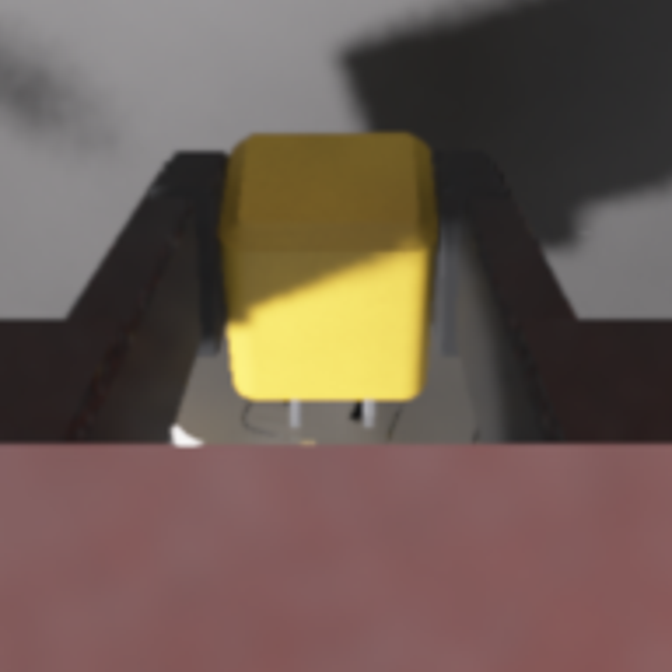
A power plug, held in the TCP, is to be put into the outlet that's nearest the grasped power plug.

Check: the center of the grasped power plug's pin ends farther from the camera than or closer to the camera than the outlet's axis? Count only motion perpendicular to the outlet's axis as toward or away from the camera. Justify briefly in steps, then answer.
Leading end at (332, 413), outlet at (327, 397)
Gap along the axis ≈ 2.7 mm
Pushed straight in, it lands at (333, 422)
Its miss has a component of 25.8 px closer to the camera
Scale that way ≈ 4.52 px/mm
Offset = 25.8 / 4.52 = 5.7 mm
So: Closer
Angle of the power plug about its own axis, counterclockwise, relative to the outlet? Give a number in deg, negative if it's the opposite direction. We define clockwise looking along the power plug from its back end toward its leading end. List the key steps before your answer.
Across its leading end, its midline runs from (292, 413) to (372, 413)
Matched to the outlet, that would run from (294, 402) to (370, 424)
So it's rolled about 19° counterclockwise
So: 19
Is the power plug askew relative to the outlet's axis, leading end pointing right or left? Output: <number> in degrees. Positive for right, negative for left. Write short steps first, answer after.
Leading end at (332, 413)
50 mm back along its center line: (329, 198)
If it were straight, that would be at (312, 195)
The difference has a component of 16.6 px right
At about 6.87 px/mm, that's 16.6 / 6.87 = 2.4 mm
Its back end leans asin(2.4 / 50) = 3° that way, so its leading end points left
So: -3
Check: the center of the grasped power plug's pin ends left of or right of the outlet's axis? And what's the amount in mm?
Right, 0.6 mm
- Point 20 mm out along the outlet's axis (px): (320, 321)
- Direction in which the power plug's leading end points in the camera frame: [0.00, 0.79, 0.62]
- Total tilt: 3 deg
